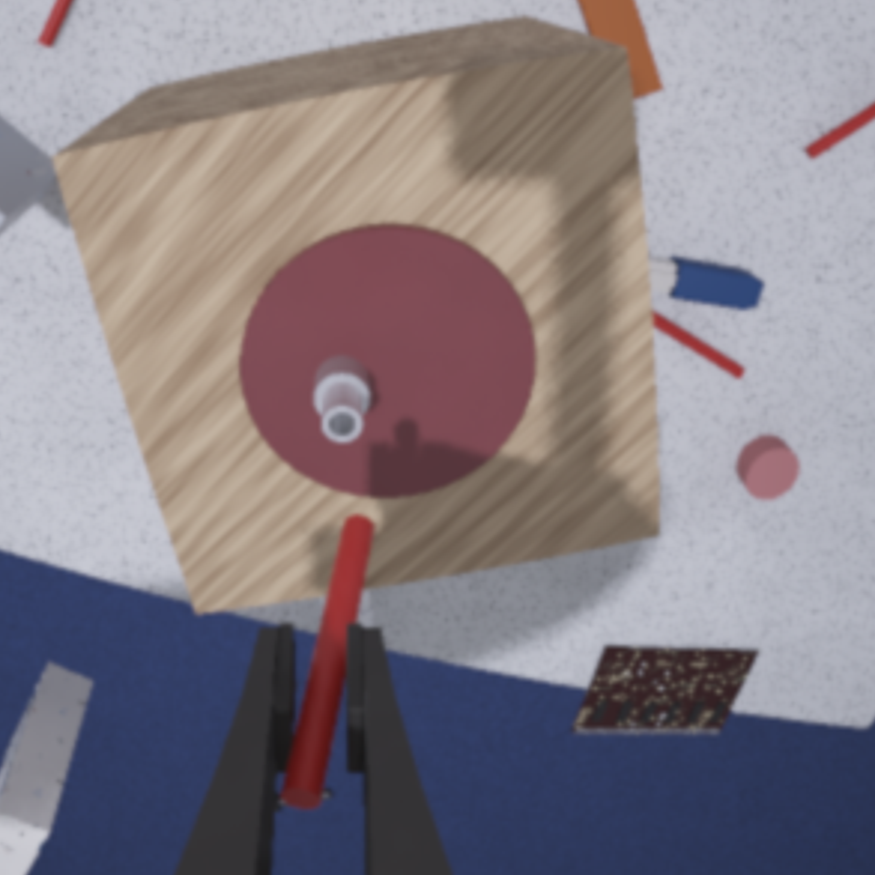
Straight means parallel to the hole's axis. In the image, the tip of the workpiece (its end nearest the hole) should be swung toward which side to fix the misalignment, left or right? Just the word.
left

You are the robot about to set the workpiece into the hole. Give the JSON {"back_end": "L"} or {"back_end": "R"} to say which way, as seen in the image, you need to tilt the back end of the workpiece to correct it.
{"back_end": "R"}

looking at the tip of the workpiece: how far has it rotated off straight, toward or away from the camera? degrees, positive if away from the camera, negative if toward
-9°

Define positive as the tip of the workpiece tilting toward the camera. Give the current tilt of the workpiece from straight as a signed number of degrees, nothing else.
9

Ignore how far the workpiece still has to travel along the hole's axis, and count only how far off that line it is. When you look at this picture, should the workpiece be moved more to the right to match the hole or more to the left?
left

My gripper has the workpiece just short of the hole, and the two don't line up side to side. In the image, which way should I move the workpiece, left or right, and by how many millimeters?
Left, 3 mm
